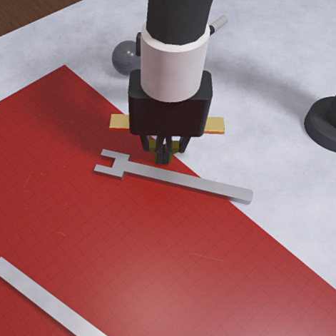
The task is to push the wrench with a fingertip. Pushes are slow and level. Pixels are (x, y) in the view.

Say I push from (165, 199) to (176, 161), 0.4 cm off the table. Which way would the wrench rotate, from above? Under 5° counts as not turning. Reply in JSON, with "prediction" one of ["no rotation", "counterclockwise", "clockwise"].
{"prediction": "counterclockwise"}
